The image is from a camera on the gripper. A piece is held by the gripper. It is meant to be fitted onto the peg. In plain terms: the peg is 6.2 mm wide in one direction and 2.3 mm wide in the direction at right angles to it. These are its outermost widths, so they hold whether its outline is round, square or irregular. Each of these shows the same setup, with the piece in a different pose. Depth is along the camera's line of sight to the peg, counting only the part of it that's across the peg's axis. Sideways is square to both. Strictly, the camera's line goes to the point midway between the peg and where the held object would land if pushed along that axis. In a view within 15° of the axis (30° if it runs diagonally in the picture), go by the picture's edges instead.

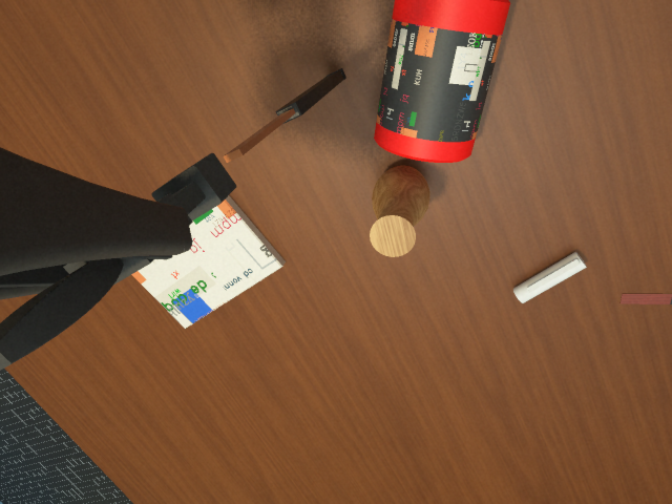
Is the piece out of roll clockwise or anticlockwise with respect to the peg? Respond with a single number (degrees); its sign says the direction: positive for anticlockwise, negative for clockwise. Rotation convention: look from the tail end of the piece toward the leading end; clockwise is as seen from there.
6.5

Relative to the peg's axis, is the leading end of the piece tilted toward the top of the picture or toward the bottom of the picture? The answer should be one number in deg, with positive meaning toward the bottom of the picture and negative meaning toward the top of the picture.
1.6
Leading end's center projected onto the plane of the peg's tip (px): [236, 157]

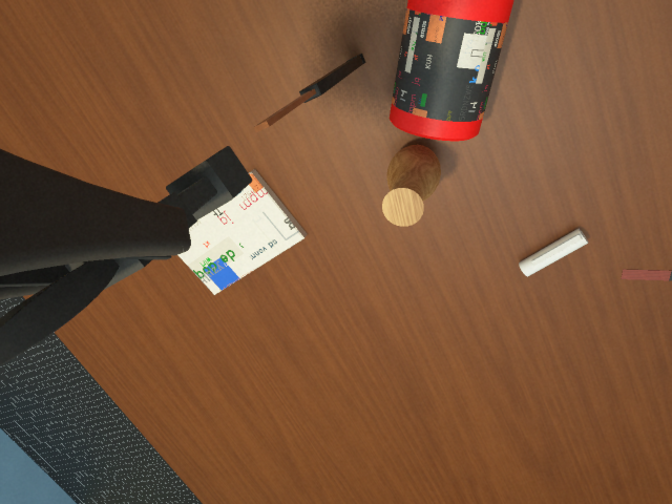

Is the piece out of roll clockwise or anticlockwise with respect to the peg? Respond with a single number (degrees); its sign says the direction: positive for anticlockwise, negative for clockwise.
6.8

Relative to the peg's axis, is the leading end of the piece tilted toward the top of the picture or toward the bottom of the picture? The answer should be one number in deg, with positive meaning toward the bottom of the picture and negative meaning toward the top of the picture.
0.0
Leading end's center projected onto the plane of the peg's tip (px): [291, 122]

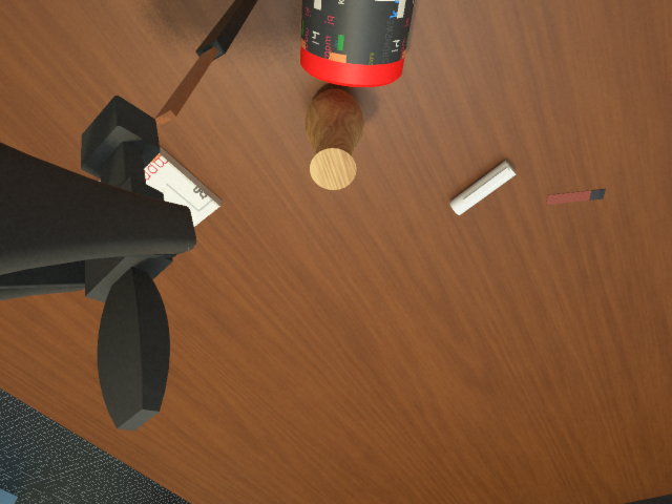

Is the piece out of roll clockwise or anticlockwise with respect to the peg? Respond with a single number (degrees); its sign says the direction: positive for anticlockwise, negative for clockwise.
13.5

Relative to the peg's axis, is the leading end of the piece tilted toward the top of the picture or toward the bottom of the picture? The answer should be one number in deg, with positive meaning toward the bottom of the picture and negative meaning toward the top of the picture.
-11.4
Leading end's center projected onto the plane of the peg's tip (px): [146, 95]

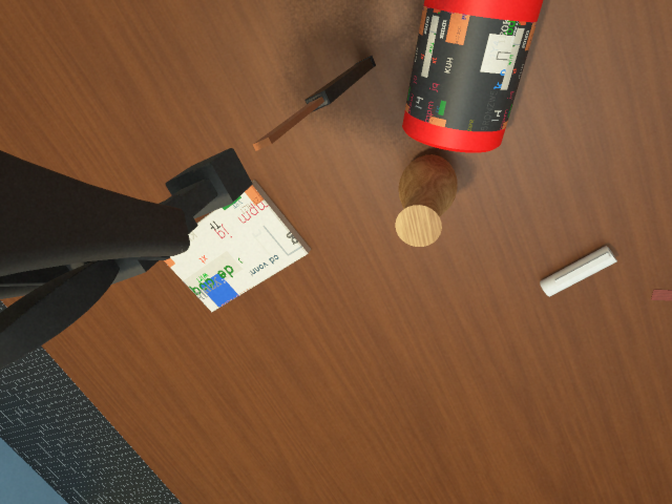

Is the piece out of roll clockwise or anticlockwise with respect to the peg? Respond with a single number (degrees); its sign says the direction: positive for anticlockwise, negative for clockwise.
0.0

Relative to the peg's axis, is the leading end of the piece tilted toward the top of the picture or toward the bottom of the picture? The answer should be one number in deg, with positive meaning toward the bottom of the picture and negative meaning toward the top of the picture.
0.0
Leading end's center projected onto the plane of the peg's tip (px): [262, 144]

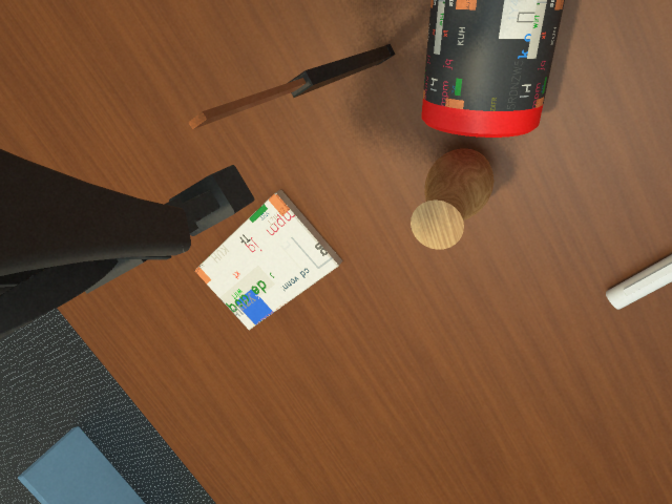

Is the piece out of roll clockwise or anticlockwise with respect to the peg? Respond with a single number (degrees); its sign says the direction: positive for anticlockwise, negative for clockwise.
-0.1

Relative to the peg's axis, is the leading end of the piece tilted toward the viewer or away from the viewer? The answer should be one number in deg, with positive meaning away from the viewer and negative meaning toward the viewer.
9.7
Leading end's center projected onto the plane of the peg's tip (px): [239, 184]

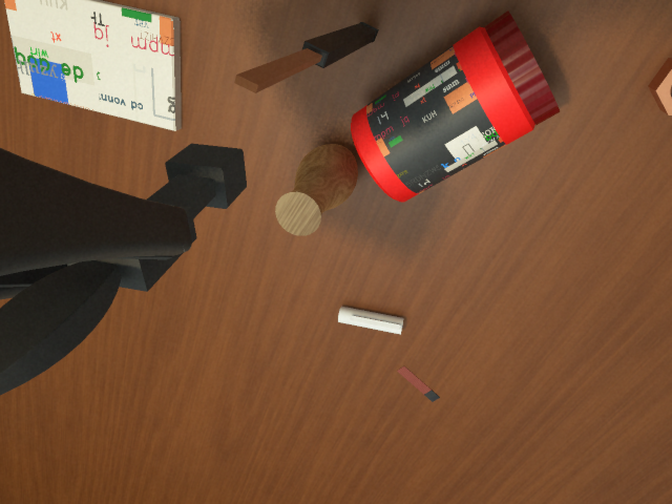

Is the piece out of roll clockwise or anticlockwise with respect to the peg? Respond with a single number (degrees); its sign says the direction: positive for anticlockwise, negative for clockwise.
20.0

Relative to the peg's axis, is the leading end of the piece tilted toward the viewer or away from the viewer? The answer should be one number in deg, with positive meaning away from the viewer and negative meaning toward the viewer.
-2.2
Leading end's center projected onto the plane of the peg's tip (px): [235, 153]

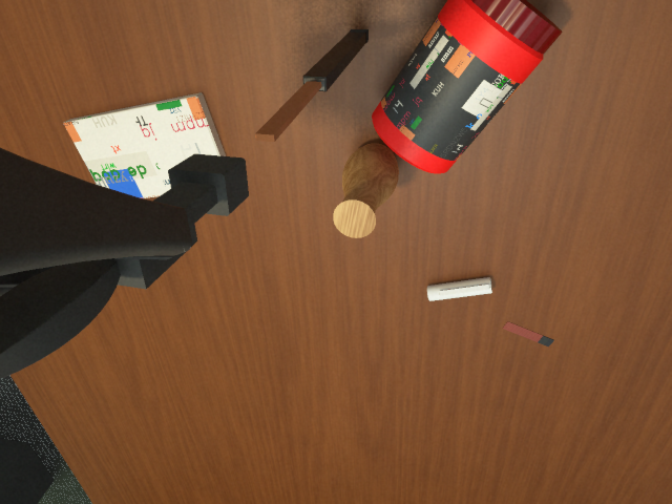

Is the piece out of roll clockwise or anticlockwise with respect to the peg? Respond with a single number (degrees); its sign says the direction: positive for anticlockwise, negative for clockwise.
0.1

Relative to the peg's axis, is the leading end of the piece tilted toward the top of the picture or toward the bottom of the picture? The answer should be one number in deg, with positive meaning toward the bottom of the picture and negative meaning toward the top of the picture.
4.6
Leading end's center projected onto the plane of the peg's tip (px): [259, 136]

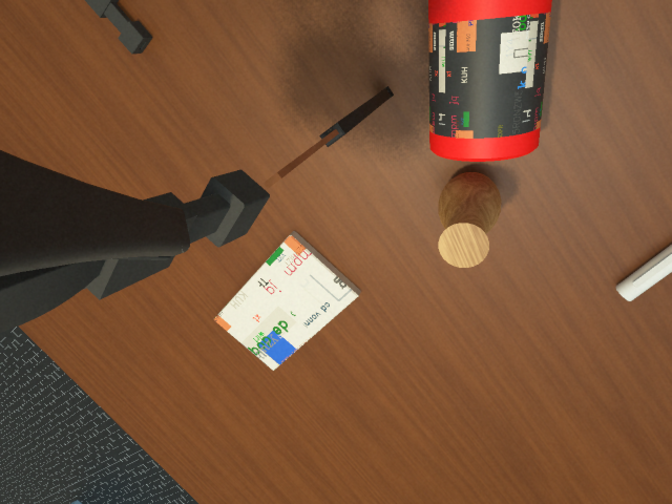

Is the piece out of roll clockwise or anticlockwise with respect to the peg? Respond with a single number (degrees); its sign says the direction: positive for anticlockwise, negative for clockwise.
18.9

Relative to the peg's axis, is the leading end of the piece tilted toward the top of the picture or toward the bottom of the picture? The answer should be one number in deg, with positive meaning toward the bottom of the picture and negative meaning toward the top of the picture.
7.1
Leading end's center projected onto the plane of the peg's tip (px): [272, 180]
